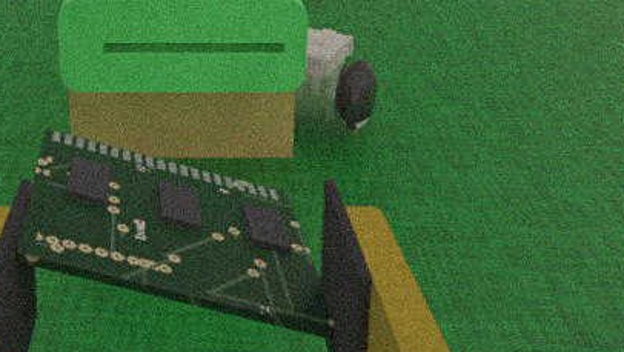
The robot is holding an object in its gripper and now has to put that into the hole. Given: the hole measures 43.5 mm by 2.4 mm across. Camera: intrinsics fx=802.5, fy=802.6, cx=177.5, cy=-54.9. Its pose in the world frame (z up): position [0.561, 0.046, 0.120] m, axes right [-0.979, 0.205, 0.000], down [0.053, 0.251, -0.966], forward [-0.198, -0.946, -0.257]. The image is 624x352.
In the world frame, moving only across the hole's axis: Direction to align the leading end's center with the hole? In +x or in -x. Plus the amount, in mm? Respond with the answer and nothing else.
5.7 mm -x

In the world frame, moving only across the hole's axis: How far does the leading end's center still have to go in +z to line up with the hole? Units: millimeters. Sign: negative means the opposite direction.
-2.9

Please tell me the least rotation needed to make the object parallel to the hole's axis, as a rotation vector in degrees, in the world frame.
[-4, 1, -4]

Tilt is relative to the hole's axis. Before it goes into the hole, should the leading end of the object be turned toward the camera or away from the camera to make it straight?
toward

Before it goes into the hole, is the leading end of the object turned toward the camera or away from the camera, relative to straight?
away

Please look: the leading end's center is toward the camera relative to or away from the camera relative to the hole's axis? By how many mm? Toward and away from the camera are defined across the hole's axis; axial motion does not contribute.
3.0 mm toward

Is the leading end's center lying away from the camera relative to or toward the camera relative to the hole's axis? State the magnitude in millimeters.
3.0 mm toward

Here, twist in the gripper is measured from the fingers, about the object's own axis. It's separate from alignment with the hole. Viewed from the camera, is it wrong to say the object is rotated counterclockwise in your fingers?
Yes

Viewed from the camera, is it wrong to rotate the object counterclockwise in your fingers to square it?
No

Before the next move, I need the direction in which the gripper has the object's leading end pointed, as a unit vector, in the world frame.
[-0.14, -0.99, -0.07]

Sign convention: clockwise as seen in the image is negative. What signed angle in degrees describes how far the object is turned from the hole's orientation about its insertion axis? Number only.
-18

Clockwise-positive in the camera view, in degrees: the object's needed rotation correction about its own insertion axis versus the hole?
-18°

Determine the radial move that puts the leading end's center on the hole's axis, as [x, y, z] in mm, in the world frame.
[-5.7, 1.2, -2.9]
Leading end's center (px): [166, 164]
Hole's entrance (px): [194, 48]
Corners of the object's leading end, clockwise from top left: [47, 128], [284, 191], [281, 200], [44, 136]
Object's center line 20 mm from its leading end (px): [173, 227]
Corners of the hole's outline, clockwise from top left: [104, 43], [284, 43], [283, 53], [104, 53]
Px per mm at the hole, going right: 4.1
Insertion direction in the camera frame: [0.00, -0.26, 0.97]
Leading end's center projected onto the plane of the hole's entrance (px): [170, 37]
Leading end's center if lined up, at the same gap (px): [200, 180]
